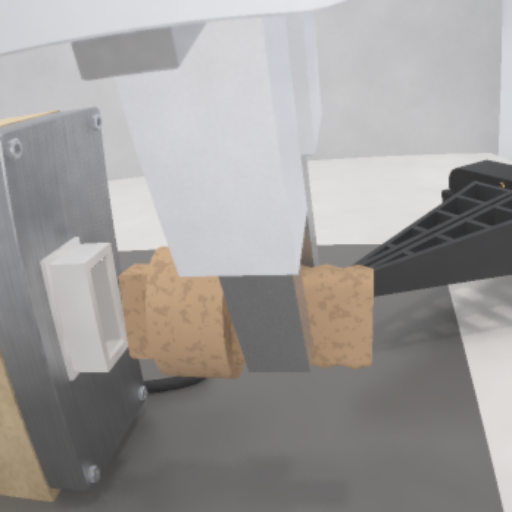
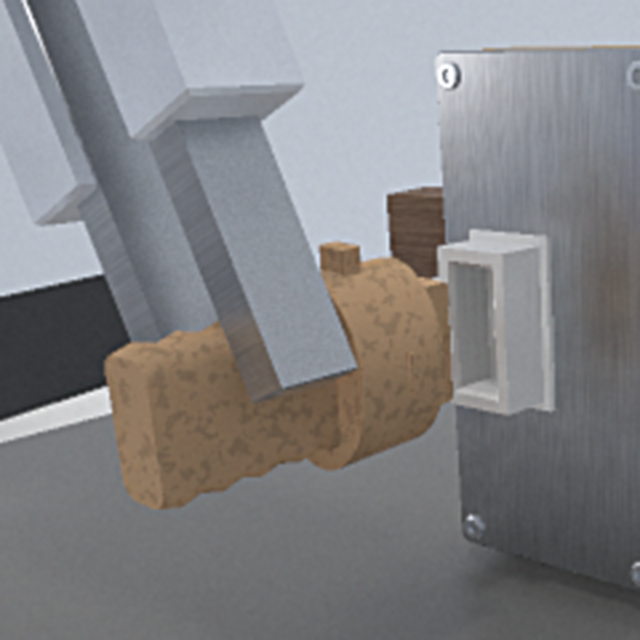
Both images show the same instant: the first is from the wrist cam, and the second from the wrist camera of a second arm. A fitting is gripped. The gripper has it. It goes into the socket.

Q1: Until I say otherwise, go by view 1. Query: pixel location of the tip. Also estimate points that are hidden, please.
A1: [129, 311]
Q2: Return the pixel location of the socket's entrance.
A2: [108, 307]
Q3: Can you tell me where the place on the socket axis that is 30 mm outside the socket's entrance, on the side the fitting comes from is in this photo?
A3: [194, 305]
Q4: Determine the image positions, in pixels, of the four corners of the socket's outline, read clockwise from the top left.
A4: [92, 271], [107, 258], [123, 339], [110, 355]
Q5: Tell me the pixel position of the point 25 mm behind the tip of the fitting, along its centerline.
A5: [204, 313]
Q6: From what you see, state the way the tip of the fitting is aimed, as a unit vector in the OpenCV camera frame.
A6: [-1.00, -0.03, -0.01]
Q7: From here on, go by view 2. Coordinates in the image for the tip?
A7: [435, 337]
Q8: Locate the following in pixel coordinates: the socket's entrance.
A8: [473, 331]
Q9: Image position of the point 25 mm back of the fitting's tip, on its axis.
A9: [350, 364]
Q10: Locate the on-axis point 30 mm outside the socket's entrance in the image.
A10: [375, 358]
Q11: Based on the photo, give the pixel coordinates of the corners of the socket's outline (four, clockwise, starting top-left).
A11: [450, 265], [489, 270], [495, 396], [457, 388]
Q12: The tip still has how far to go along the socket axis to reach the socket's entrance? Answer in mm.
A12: 9.1 mm
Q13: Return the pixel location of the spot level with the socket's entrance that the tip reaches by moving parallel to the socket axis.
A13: [463, 330]
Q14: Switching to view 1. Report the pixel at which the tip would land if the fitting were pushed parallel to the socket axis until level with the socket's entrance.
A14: [104, 311]
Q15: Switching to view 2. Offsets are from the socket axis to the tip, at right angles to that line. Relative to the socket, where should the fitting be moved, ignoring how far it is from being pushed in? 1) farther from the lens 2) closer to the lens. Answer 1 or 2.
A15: 2
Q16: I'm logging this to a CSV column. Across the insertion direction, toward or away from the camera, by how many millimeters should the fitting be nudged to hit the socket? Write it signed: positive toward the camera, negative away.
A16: 3.0
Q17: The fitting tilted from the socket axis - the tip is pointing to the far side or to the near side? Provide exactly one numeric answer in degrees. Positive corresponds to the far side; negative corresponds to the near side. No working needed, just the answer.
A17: -1
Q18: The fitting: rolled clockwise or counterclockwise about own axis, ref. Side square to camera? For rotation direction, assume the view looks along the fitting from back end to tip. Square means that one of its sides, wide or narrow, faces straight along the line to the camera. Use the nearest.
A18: Clockwise
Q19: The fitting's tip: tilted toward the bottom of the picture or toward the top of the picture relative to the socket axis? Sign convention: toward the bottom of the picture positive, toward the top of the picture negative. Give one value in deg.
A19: -2
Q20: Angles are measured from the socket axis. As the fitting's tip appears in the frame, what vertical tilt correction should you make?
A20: Tip tilted down
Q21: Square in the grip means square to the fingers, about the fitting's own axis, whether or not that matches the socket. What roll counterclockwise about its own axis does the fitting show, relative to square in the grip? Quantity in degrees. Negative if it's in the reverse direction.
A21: -28
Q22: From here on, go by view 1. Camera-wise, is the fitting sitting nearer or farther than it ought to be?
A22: nearer
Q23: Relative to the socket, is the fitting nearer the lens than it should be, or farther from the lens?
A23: Nearer
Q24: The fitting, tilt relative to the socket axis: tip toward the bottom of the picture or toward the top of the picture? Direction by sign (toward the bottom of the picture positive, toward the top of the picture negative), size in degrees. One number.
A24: -2
